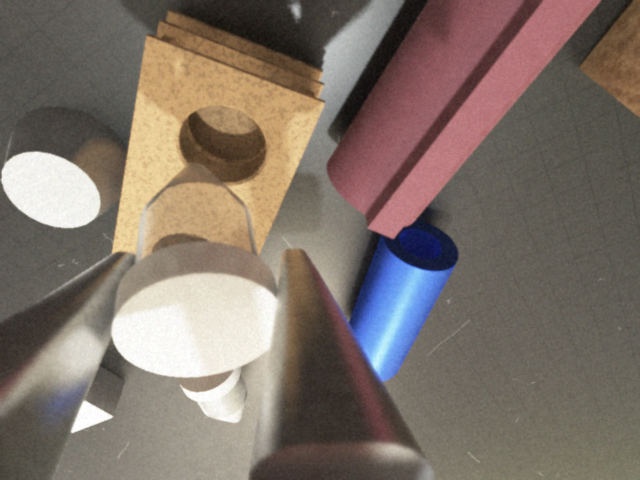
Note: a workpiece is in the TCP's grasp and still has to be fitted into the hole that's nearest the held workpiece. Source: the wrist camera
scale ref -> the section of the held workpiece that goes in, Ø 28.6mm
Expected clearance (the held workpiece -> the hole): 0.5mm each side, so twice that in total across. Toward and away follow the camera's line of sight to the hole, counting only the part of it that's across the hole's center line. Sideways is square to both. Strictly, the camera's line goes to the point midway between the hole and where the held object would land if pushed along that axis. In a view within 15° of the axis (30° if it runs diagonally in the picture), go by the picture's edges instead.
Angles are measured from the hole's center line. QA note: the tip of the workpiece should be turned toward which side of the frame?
Right

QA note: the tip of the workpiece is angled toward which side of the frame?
Left

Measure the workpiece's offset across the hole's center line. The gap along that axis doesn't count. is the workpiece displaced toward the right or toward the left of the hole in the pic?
toward the left
